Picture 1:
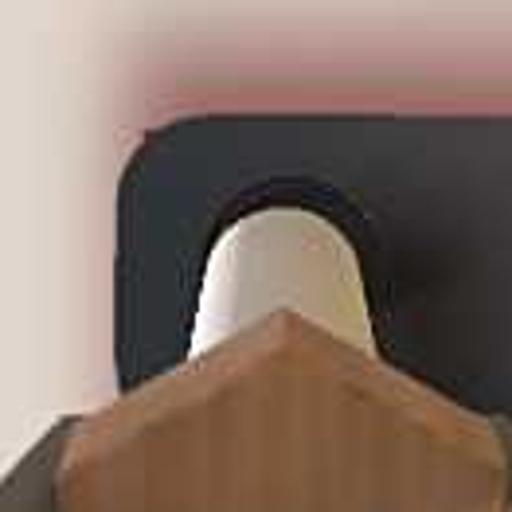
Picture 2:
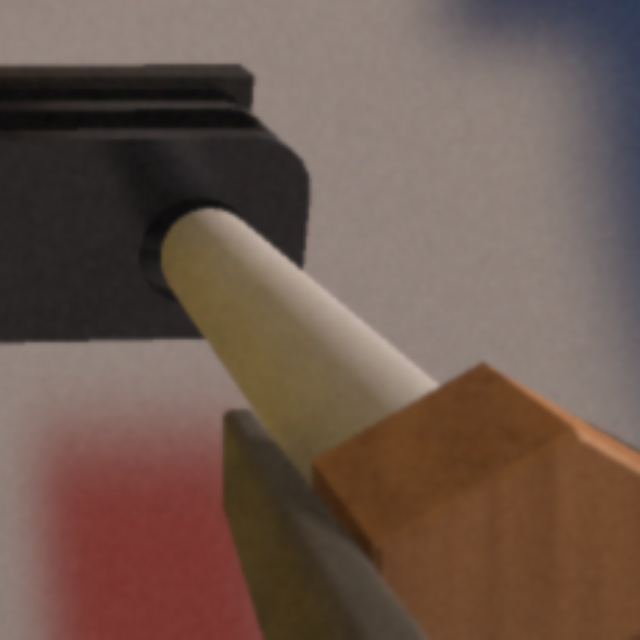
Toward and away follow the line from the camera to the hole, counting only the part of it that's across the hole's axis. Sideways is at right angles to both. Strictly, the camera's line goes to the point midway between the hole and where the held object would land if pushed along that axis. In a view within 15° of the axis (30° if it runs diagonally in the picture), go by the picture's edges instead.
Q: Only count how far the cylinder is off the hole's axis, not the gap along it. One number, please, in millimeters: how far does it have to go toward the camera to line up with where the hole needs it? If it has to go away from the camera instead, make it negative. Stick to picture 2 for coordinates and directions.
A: -1.2 mm

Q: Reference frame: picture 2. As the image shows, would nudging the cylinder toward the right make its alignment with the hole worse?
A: Yes

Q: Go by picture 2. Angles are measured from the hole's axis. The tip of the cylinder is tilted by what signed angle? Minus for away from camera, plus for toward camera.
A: -12°

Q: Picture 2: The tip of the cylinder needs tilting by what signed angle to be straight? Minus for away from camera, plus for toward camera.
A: +12°

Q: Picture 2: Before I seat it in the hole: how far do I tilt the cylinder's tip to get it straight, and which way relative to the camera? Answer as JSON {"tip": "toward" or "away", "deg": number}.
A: {"tip": "toward", "deg": 12}
